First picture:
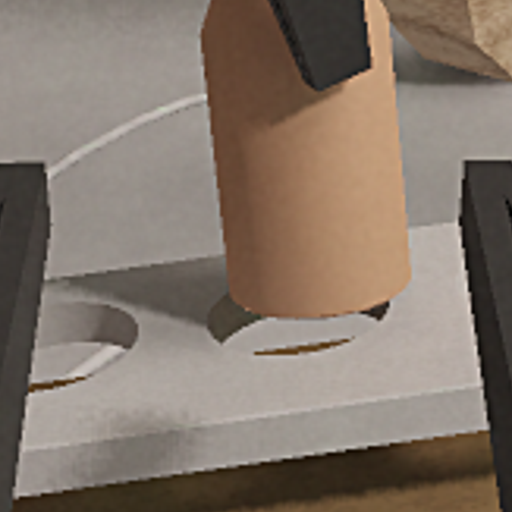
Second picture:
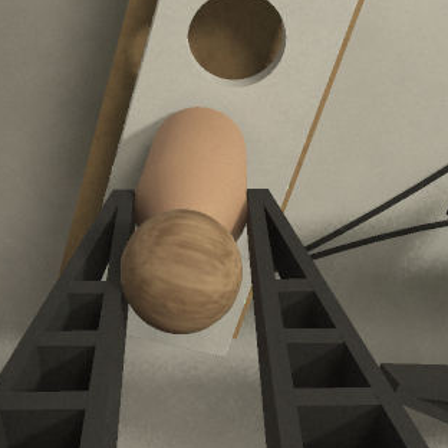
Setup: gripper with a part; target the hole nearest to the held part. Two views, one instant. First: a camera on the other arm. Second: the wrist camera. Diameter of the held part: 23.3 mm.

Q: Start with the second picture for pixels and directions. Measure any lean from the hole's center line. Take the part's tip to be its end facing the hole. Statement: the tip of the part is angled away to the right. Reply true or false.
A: true
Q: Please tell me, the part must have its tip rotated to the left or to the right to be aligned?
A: To the left.
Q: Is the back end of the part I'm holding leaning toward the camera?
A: Yes.
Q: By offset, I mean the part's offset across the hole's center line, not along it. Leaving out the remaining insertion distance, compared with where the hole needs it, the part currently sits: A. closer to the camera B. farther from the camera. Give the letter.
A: A
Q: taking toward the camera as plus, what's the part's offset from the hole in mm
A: +3 mm
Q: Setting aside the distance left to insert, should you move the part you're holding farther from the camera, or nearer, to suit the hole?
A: Farther
